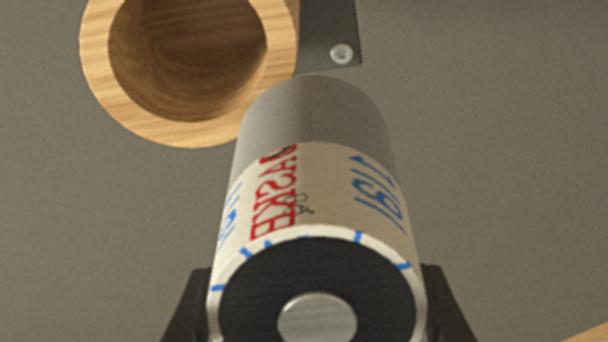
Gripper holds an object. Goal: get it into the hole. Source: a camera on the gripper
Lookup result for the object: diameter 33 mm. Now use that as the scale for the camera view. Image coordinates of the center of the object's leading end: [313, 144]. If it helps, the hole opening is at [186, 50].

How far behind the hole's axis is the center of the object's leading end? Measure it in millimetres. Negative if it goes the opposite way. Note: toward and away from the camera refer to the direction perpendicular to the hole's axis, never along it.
16.2

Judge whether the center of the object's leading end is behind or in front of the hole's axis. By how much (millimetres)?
16.2 mm behind

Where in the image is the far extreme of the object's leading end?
[298, 207]

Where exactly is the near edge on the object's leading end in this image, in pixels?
[329, 76]

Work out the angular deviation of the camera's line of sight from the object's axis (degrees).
25

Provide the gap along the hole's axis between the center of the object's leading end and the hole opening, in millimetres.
1.5

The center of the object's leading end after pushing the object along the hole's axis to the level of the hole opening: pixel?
[313, 141]

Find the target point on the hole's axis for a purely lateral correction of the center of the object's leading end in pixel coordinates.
[185, 52]

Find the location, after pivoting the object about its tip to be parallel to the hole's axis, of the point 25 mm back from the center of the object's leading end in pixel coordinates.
[315, 200]
